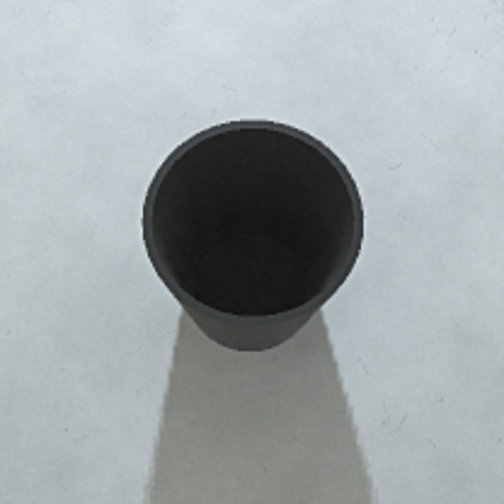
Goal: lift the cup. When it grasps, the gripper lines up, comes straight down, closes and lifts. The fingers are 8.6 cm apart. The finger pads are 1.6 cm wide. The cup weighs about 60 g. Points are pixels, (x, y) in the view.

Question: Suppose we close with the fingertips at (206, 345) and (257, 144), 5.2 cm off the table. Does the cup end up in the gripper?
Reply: Yes.
